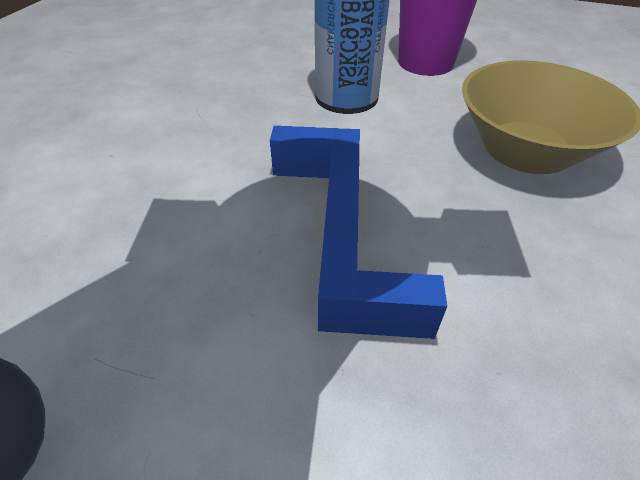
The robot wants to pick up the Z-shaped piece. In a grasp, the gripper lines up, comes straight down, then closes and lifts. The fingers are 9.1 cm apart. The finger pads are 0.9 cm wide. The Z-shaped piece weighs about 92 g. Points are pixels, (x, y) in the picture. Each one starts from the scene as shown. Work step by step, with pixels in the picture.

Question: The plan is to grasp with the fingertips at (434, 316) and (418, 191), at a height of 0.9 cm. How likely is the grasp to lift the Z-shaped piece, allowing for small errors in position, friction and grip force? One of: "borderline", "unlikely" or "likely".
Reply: Way in: a finger hits the Z-shaped piece at (432, 293).
Answer: unlikely

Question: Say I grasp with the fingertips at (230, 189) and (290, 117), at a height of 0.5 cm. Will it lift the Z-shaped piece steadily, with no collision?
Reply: Way in: clear.
Between the pads: nothing. They close 0.6 cm to the side of it.
Answer: No

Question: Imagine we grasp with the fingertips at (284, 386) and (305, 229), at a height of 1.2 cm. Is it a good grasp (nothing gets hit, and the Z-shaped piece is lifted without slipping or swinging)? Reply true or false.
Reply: Way in: clear.
Between the pads: nothing. They close 0.7 cm to the side of it.
Answer: false

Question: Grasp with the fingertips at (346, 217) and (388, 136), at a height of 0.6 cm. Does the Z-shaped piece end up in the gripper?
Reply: Way in: a finger hits the Z-shaped piece at (341, 187).
Answer: No.
